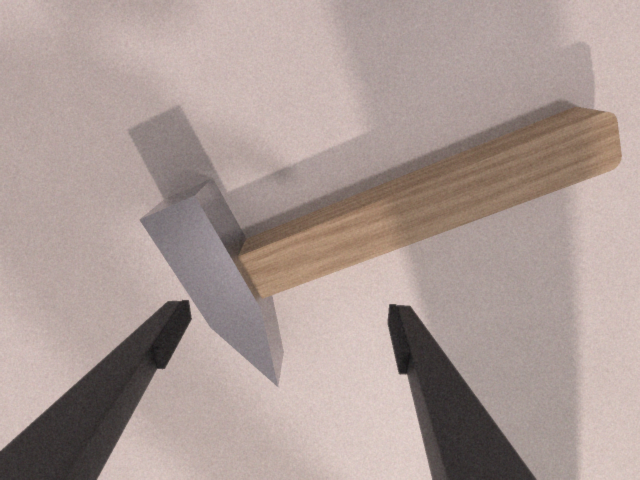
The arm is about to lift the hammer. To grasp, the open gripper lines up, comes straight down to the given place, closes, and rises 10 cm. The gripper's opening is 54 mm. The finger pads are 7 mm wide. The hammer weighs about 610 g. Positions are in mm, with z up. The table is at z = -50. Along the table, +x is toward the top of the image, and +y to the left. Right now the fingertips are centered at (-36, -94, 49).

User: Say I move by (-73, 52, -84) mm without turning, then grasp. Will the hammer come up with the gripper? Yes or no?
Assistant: No

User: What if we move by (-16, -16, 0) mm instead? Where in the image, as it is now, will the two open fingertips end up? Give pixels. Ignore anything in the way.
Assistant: (254, 356) and (441, 360)

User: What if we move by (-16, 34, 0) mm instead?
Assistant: (83, 354) and (266, 358)

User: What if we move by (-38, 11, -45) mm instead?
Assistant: (212, 323) and (341, 325)

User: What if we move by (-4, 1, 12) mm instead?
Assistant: (173, 350) and (388, 354)

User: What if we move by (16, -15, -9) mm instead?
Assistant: (247, 242) and (443, 245)

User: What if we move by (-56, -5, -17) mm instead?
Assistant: (240, 409) and (385, 413)
